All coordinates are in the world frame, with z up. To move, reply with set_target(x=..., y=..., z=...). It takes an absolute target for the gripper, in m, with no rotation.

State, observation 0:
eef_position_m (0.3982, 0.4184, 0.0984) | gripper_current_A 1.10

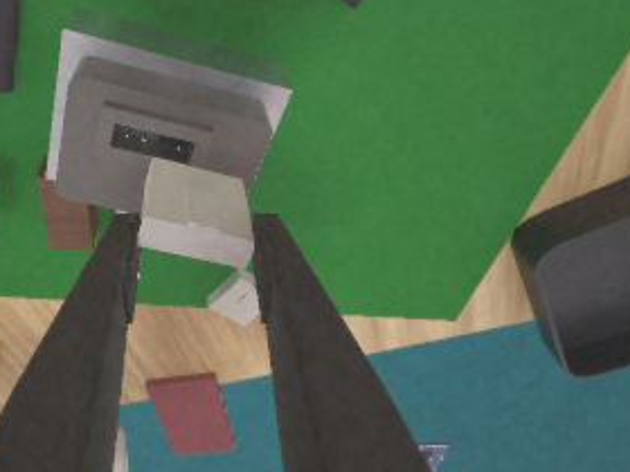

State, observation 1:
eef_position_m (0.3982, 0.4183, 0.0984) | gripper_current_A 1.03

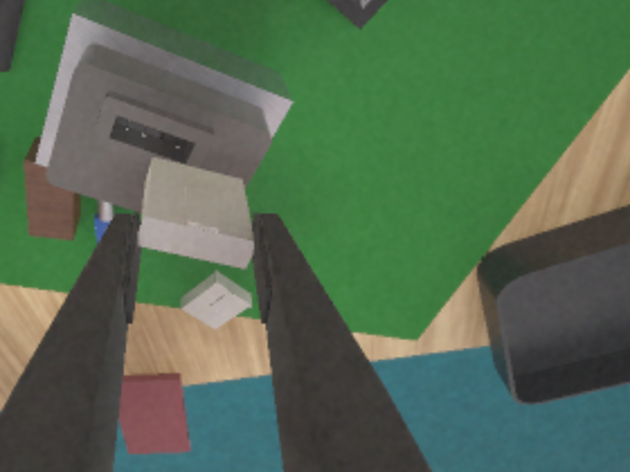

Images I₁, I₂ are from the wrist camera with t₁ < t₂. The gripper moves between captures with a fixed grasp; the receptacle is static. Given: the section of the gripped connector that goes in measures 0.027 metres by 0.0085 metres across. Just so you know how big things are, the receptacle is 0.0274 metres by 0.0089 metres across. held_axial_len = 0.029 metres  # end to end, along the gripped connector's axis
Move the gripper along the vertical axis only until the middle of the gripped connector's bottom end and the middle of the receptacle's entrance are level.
set_target(x=0.3982, y=0.4183, z=0.0742)
